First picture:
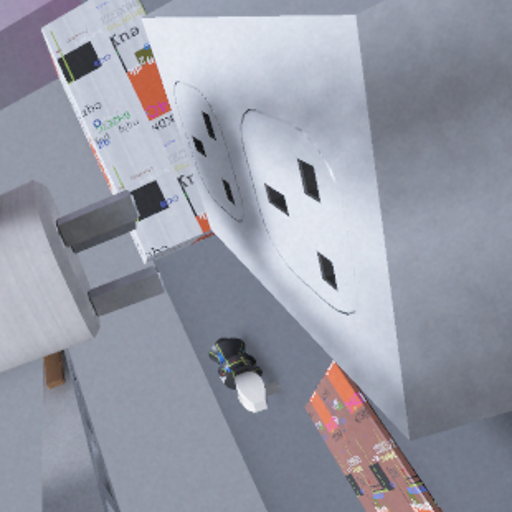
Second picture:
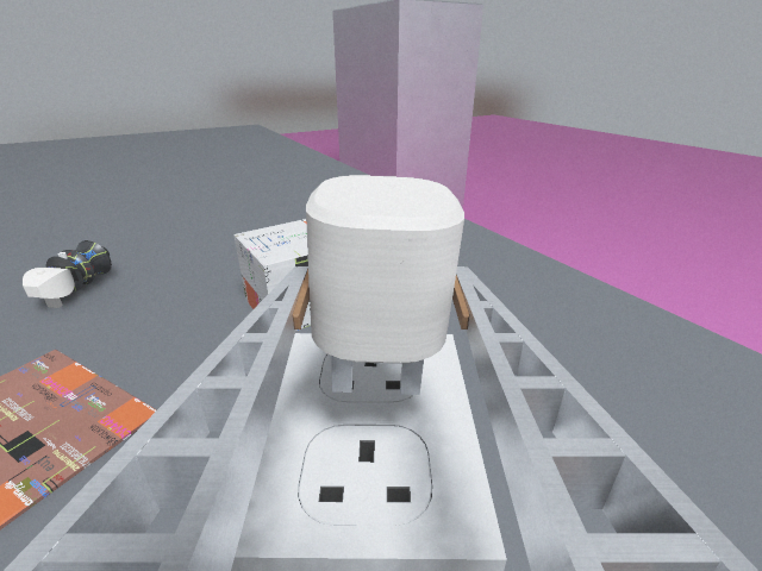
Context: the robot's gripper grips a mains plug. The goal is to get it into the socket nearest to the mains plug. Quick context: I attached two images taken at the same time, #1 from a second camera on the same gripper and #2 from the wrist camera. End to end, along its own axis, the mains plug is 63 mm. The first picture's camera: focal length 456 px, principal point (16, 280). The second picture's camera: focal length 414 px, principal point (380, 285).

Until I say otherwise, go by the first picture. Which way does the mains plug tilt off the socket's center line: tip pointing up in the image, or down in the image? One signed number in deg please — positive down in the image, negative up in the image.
2
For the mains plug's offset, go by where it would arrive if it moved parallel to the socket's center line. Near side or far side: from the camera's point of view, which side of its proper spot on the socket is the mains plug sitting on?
Far side
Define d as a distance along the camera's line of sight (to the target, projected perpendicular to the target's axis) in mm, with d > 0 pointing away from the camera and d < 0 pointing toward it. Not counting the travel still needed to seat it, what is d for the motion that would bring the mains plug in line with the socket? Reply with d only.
-12.6
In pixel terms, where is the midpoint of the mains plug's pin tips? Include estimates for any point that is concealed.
(139, 227)
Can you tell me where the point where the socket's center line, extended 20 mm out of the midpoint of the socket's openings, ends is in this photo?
(203, 249)
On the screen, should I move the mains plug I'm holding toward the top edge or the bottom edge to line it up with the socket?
bottom
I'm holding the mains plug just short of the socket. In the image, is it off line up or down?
up
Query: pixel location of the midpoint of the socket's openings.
(293, 211)
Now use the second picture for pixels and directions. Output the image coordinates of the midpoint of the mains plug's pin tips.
(376, 370)
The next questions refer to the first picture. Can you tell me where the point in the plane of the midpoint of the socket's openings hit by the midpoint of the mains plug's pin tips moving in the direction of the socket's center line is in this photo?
(255, 174)
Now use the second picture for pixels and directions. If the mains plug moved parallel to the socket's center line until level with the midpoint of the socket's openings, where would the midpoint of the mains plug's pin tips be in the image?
(376, 431)
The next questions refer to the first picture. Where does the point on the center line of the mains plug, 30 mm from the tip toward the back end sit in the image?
(34, 269)
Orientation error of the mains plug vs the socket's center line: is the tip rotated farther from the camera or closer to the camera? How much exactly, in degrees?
Farther, 1°
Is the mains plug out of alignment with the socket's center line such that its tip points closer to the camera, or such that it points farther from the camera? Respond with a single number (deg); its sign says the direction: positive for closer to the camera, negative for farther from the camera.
-1
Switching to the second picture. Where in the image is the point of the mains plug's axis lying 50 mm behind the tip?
(383, 237)
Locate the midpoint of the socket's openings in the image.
(366, 468)
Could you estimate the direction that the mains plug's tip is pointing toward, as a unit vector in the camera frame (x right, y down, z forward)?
[-0.05, 0.87, 0.49]
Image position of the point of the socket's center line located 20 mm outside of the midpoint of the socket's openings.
(365, 428)
